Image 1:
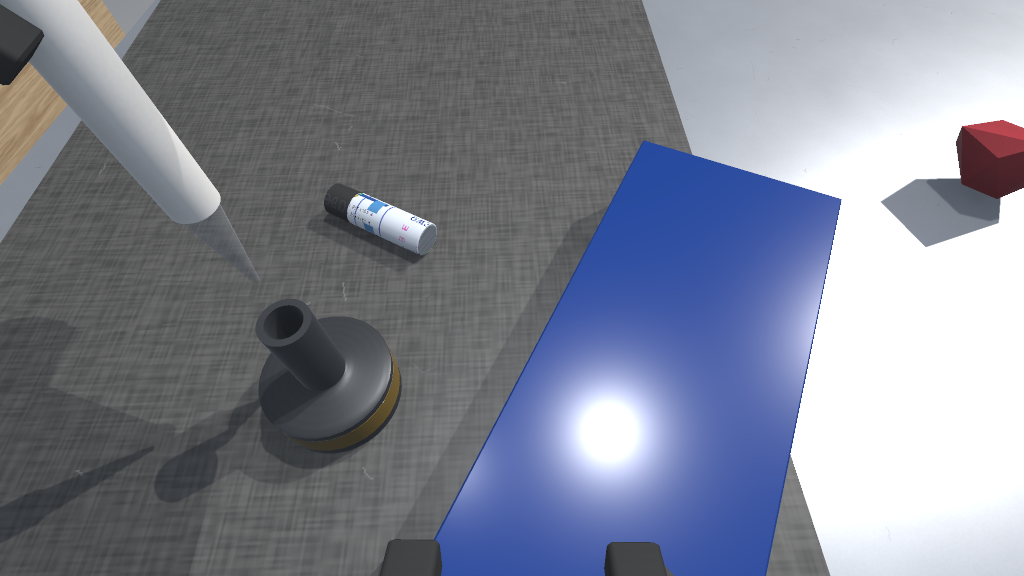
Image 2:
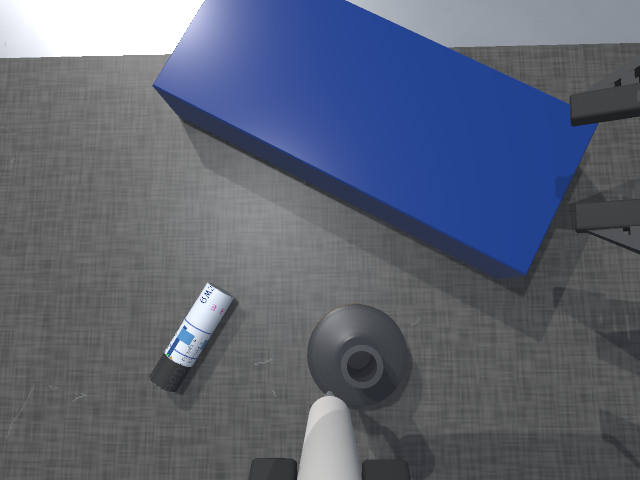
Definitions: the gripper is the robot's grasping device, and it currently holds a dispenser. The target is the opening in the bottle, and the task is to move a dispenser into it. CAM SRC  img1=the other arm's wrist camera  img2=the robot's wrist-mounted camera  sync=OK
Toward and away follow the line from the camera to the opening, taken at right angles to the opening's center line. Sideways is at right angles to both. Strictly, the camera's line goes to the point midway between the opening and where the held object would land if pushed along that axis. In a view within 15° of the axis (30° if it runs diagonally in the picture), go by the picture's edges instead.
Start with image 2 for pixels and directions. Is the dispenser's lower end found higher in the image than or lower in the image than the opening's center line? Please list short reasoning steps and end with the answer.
Tip at (329,393), opening at (362,366)
Gap along the axis ≈ 3.9 mm
Pushed straight in, it lands at (329,391)
Its miss has a component of 25.2 px down in the image
Scale that way ≈ 2.91 px/mm
Offset = 25.2 / 2.91 = 8.7 mm
Answer: Lower
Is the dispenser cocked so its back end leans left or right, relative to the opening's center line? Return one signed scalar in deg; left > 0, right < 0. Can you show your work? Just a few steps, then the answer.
Tip at (329,393)
50 mm back along its center line: (329,438)
If it were straight, that would be at (326,438)
The difference has a component of 2.6 px right
At about 4.29 px/mm, that's 2.6 / 4.29 = 0.6 mm
Its back end leans asin(0.6 / 50) = 1° that way, so its tip points left
Answer: -1
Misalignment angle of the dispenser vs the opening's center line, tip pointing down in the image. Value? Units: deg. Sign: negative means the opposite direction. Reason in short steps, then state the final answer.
Tip at (329,393)
50 mm back along its center line: (329,438)
If it were straight, that would be at (326,438)
The difference has a component of 0.7 px up in the image
At about 4.51 px/mm, that's 0.7 / 4.51 = 0.2 mm
Its back end leans asin(0.2 / 50) = 0° that way
Answer: 0
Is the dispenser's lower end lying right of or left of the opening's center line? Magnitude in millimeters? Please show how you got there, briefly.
Tip at (329,393), opening at (362,366)
Gap along the axis ≈ 3.9 mm
Pushed straight in, it lands at (329,391)
Its miss has a component of 32.5 px left
Scale that way ≈ 2.82 px/mm
Offset = 32.5 / 2.82 = 11.5 mm
Answer: 11.5 mm left
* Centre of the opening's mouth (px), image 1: (283,322)
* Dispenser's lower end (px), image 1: (256,280)
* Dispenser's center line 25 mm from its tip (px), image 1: (209,223)
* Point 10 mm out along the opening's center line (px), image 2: (363,370)
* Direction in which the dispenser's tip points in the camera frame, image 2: [0.02, 0.14, 0.99]
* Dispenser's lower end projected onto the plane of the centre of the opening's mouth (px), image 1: (262,288)
